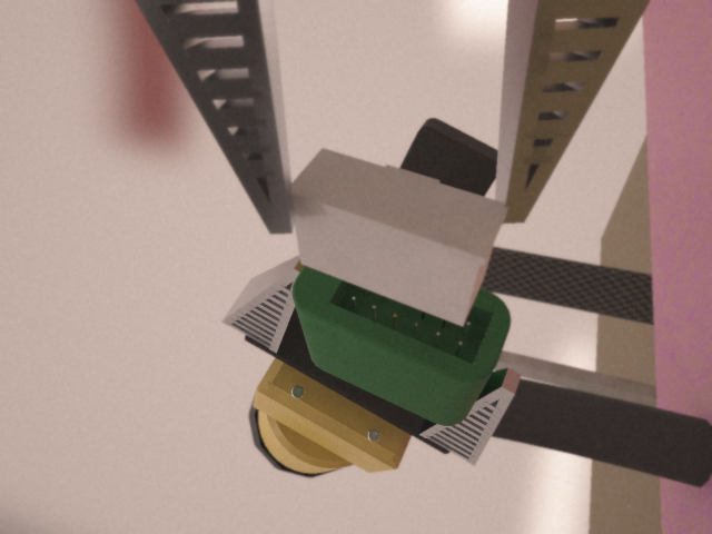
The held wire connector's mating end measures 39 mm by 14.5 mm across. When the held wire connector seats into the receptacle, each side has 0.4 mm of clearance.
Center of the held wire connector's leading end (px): [391, 271]
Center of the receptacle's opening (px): [410, 307]
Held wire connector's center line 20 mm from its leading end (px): [394, 206]
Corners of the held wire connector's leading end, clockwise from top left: [330, 223], [484, 277], [462, 327], [301, 264]
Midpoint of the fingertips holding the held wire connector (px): [395, 221]
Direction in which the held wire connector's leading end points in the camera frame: [0.02, 0.64, 0.77]
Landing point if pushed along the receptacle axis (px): [389, 308]
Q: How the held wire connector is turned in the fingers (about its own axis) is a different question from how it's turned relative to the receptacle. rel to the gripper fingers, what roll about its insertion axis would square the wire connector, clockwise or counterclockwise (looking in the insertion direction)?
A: counterclockwise
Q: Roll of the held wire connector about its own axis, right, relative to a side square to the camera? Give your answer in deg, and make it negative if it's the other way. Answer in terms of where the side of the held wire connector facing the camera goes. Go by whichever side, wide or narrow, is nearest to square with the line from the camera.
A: -22
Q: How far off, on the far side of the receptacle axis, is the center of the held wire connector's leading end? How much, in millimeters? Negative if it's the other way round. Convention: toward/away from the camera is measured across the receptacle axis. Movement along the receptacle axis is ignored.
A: -0.8
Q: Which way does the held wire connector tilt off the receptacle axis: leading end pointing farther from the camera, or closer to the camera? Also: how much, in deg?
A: Closer, 8°
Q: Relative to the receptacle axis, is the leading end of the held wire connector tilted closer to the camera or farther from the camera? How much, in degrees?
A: Closer, 8°
